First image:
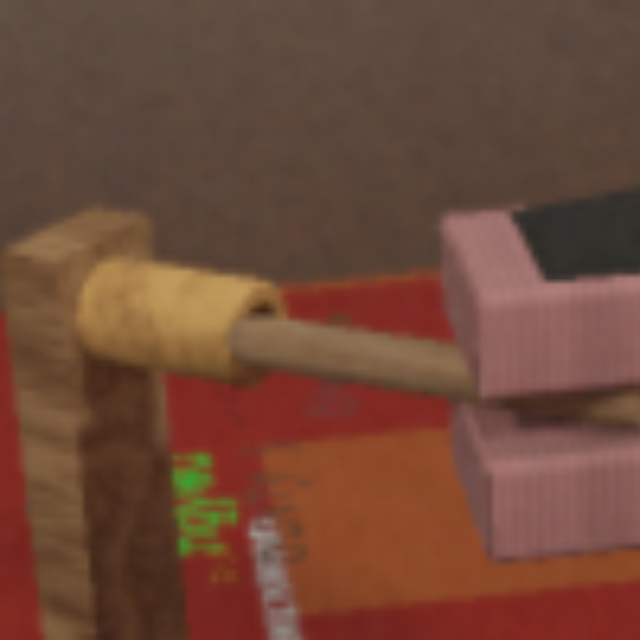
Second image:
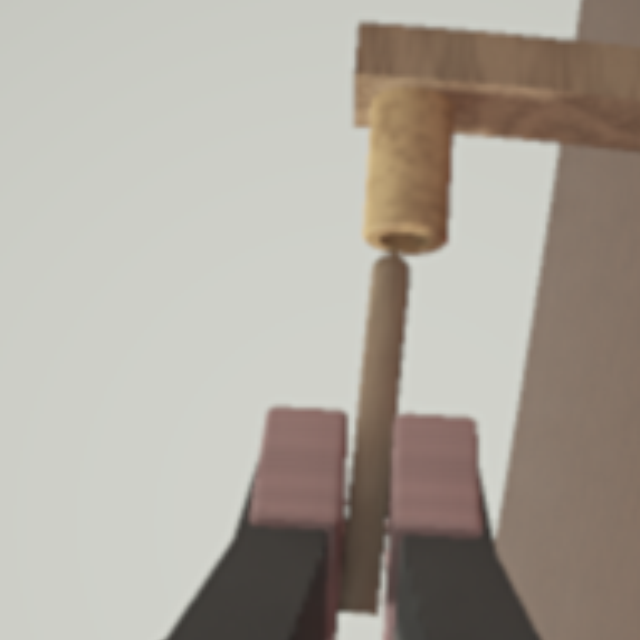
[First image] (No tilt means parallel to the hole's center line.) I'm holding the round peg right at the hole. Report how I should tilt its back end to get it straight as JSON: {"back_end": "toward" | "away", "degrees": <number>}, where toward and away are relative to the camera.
{"back_end": "away", "degrees": 2}
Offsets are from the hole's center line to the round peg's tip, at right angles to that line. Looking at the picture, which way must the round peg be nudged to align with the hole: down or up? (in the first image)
Up
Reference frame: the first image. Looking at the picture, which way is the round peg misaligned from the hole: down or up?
Down
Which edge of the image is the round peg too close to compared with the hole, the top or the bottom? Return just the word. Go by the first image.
bottom
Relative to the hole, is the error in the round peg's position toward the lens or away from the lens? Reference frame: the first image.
Toward the lens
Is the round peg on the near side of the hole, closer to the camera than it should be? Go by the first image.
Yes
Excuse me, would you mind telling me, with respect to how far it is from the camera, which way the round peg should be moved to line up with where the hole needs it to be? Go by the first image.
Farther from the camera
